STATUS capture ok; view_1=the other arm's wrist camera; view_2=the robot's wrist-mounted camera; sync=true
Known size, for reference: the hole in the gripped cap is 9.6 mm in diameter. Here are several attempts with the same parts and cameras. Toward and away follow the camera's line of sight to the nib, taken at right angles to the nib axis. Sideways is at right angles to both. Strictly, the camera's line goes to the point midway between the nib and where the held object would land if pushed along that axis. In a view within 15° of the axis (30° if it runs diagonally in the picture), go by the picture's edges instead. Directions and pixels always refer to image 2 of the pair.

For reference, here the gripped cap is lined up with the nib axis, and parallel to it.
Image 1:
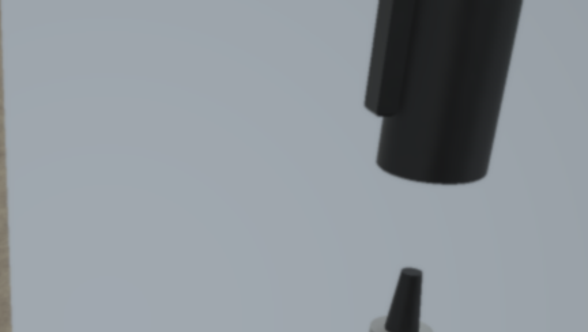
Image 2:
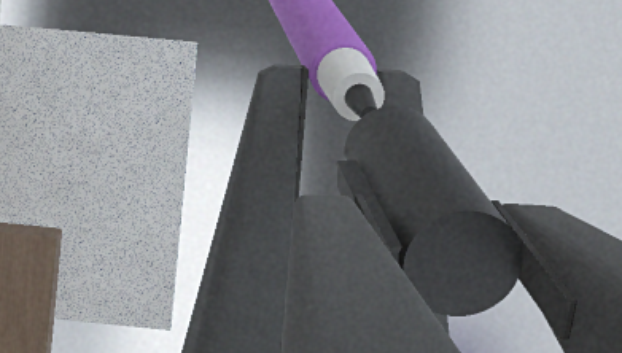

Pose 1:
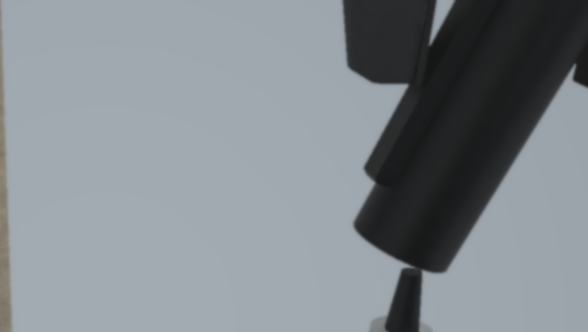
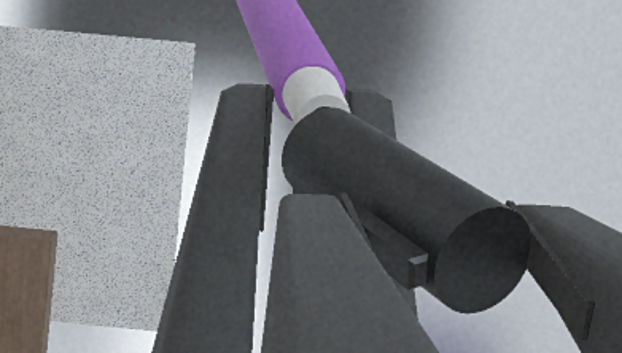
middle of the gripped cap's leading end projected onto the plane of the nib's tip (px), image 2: (317, 142)

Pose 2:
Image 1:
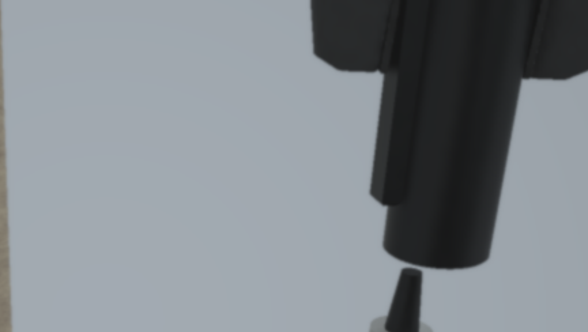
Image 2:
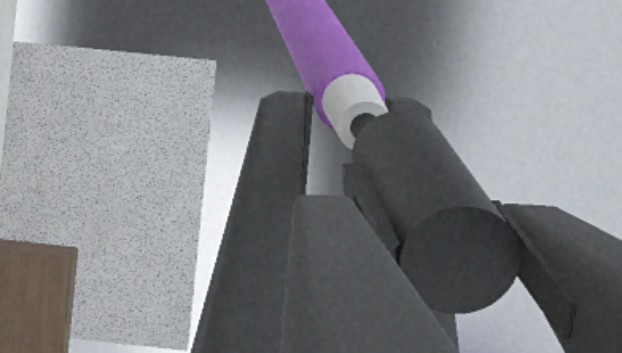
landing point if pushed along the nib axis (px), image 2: (393, 146)

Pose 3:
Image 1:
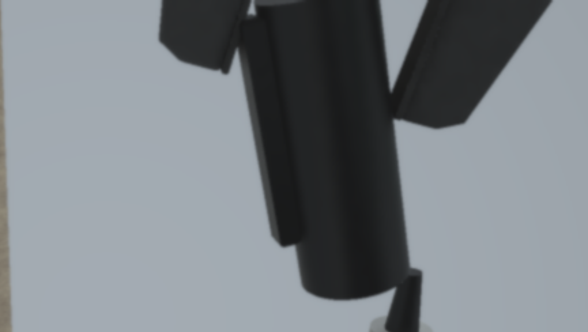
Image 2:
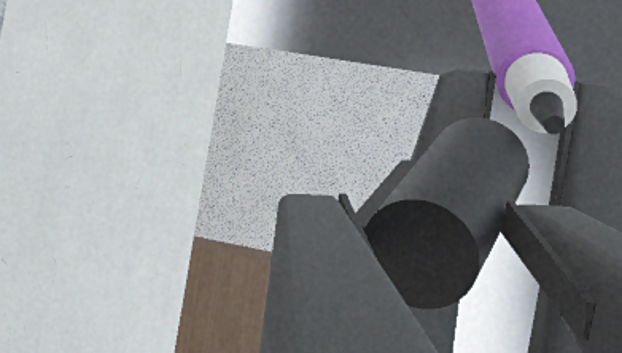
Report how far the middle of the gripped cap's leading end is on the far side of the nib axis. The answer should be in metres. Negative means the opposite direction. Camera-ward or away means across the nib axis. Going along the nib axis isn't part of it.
0.0019
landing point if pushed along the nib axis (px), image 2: (478, 158)

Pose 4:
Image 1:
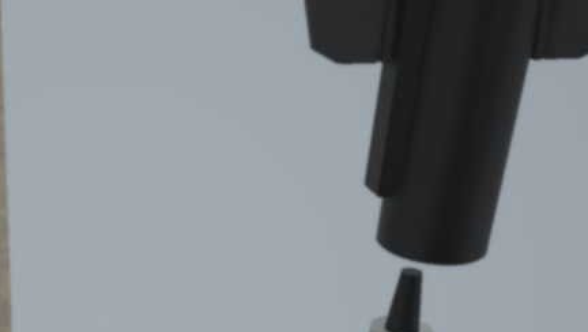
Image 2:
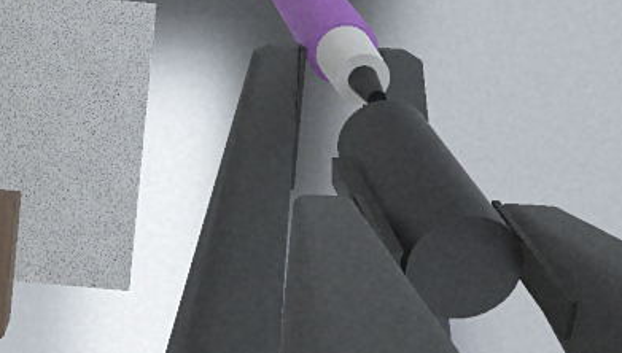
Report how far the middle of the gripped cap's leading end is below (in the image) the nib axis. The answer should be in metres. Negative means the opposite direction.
0.0042
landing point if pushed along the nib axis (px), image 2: (373, 127)
